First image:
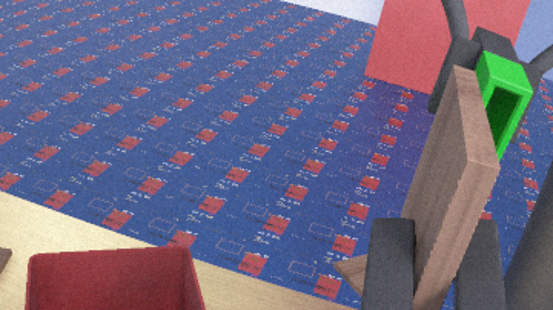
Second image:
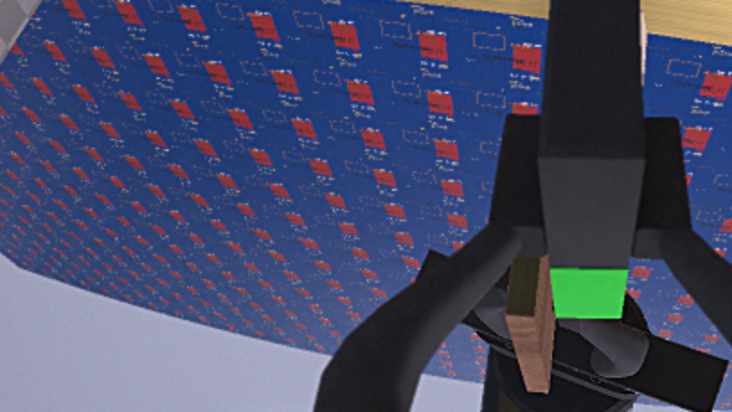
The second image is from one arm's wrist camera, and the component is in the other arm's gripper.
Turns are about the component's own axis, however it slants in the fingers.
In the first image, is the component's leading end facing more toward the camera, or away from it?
away
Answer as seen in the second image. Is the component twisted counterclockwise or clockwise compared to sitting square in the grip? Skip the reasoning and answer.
counterclockwise
